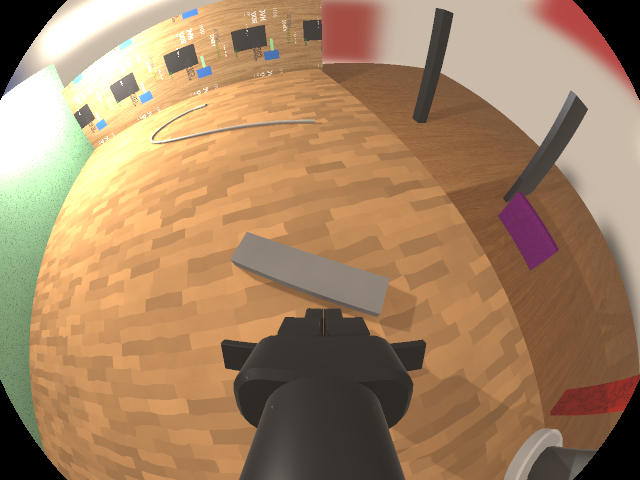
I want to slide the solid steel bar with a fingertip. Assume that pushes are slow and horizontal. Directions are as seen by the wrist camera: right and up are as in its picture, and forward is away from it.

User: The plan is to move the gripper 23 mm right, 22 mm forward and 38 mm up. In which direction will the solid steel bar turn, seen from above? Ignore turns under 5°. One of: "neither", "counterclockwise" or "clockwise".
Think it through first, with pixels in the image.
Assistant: The push goes from (323, 322) to (350, 269).
In the image, it goes mostly up.
The center of mass is at (306, 272).
The push's line passes right of the center of mass.
Pushing up, right of the center of mass, turns it counterclockwise.
Answer: counterclockwise

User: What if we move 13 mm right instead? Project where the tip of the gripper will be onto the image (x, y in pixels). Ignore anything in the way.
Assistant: (340, 322)
